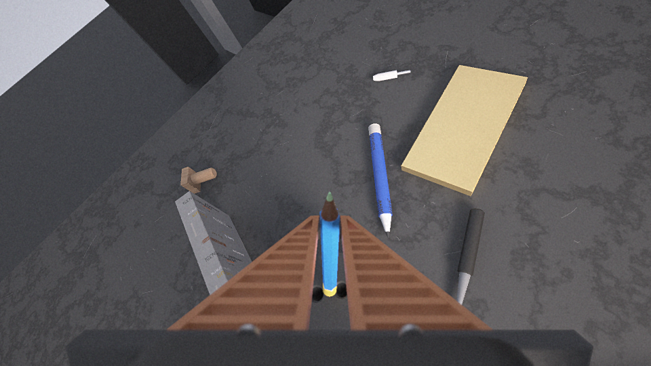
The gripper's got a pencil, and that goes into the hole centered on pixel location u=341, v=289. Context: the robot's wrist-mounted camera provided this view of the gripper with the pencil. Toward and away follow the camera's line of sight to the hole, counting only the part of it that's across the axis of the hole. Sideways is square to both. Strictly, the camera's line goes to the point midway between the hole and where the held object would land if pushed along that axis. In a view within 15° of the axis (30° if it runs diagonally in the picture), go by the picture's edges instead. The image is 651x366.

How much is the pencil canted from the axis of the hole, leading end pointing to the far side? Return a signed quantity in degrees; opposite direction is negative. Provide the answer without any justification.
+9
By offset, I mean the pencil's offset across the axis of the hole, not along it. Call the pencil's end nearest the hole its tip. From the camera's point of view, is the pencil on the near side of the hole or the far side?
The far side.
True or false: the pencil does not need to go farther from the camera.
True
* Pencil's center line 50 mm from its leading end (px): (329, 262)
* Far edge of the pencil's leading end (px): (325, 287)
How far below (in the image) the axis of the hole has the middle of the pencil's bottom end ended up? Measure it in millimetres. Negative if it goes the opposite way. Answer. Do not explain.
+4.5
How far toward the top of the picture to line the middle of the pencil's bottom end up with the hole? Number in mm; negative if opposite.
+4.5
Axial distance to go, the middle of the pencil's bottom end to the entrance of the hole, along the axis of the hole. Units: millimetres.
Unclear at this size: probably 0 to 20 mm. A closer look would settle it.
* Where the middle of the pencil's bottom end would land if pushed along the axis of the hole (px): (330, 290)
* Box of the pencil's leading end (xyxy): [324, 284, 335, 295]
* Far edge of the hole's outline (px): (335, 286)
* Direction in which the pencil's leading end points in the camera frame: [0.00, 0.64, 0.77]
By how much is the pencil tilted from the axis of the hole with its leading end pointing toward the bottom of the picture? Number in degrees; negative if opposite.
+18
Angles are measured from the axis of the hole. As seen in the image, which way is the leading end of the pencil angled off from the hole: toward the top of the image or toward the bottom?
bottom
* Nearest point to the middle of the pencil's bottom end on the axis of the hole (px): (340, 289)
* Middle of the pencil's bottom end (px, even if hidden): (329, 290)
